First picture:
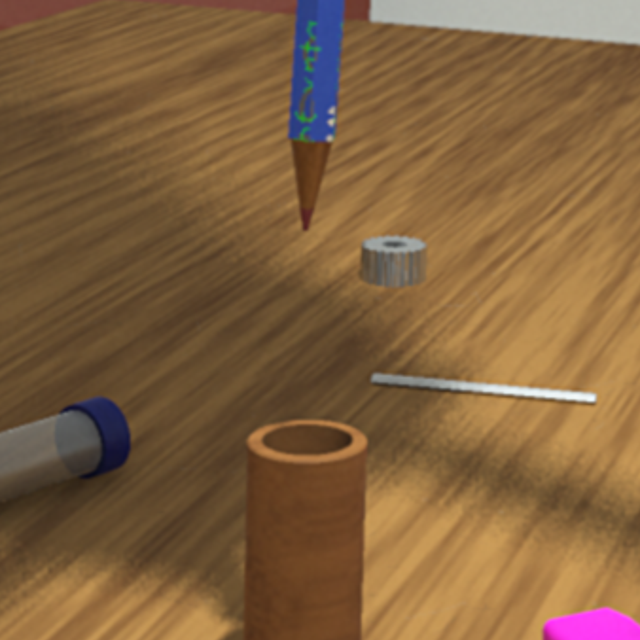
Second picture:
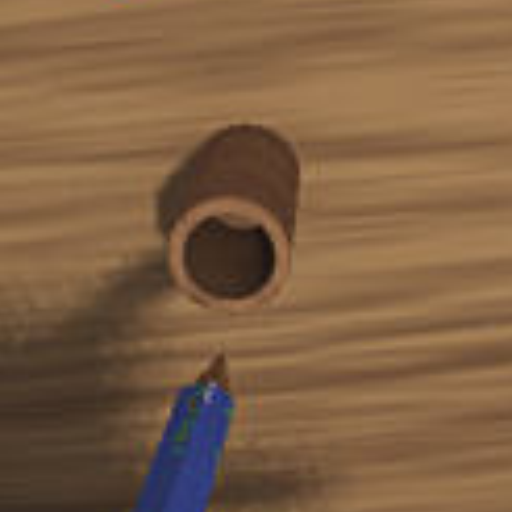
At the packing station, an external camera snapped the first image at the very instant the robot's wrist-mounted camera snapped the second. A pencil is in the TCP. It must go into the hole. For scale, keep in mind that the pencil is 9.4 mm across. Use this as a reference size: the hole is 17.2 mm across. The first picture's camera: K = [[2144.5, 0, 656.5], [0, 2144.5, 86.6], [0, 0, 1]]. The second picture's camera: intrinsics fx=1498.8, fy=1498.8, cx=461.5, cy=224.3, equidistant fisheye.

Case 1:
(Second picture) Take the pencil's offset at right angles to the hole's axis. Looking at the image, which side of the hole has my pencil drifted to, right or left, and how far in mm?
Right, 2.1 mm
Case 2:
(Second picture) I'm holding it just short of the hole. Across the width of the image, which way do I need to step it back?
To the left.
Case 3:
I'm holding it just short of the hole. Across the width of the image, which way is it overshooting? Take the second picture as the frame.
To the right.
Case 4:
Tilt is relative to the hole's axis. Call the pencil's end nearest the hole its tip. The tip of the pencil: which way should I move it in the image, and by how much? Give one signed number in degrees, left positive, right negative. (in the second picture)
4°
